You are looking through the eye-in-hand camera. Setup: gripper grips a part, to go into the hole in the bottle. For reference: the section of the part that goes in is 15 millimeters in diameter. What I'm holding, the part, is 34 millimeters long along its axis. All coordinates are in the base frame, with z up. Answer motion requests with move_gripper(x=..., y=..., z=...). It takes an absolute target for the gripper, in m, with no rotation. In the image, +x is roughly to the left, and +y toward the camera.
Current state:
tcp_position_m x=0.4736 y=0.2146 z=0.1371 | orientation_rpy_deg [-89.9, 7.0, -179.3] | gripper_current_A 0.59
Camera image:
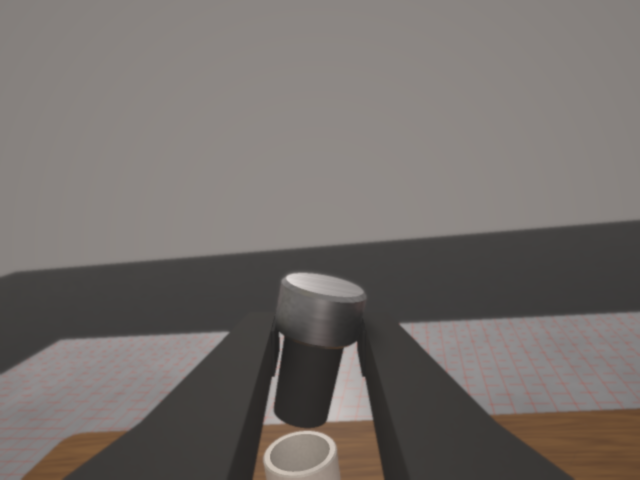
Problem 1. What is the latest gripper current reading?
0.59 A

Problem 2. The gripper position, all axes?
x=0.4736 y=0.2146 z=0.1371

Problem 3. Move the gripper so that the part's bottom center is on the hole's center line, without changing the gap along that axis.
move_gripper(x=0.4749, y=0.2166, z=0.1371)
